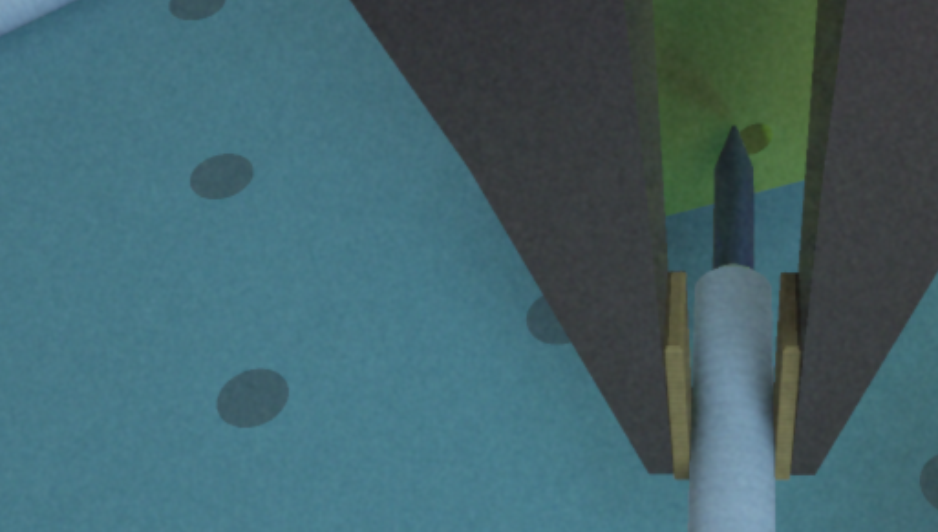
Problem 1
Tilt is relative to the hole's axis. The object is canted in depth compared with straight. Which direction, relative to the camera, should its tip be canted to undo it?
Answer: Toward the camera
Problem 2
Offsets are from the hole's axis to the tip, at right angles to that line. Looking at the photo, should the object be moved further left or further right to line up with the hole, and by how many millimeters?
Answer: Further right, 1.8 mm
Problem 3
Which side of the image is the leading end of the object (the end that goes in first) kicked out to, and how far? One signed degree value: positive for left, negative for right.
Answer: -19°
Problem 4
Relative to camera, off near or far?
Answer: Near
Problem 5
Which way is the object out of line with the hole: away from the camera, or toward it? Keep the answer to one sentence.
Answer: It is out of line toward the camera.
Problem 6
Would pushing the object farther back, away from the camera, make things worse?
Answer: No
